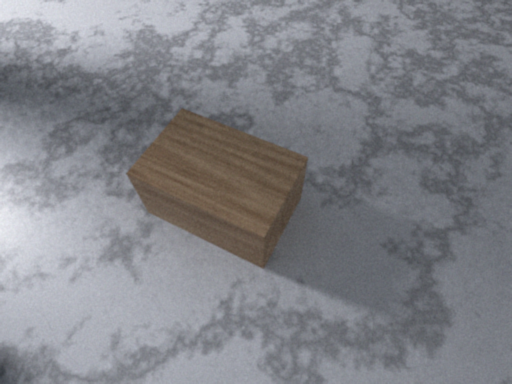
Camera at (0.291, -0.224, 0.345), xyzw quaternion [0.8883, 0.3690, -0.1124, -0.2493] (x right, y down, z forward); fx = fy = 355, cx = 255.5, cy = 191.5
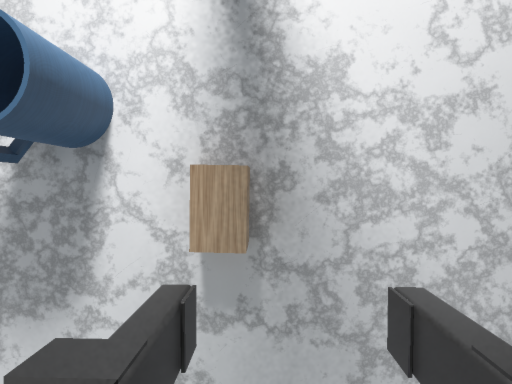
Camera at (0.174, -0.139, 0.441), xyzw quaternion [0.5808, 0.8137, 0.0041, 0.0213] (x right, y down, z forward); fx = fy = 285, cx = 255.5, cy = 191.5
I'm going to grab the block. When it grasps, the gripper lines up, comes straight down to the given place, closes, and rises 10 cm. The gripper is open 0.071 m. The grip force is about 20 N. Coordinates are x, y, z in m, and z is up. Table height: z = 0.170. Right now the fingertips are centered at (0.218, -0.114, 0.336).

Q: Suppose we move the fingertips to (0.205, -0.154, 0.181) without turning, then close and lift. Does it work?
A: No.

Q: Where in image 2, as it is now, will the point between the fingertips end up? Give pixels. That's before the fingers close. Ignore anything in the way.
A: (238, 210)
